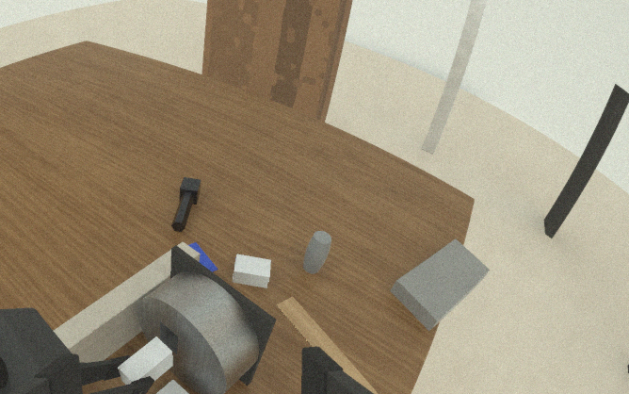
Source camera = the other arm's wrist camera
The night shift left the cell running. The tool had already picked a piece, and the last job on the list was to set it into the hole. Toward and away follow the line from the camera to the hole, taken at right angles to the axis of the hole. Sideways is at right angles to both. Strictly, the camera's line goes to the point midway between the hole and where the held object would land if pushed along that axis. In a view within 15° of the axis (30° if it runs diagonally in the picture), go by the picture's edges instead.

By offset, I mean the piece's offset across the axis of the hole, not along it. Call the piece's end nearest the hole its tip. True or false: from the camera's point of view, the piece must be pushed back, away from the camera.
True

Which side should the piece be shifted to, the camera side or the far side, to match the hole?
The far side, 3 mm.

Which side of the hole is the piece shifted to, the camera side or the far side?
The camera side, 3 mm.

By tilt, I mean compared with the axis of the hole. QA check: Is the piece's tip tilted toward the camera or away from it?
The tip is tilted 4° toward the camera.

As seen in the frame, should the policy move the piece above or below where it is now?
Above

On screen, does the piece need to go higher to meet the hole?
Yes

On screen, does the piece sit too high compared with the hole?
No
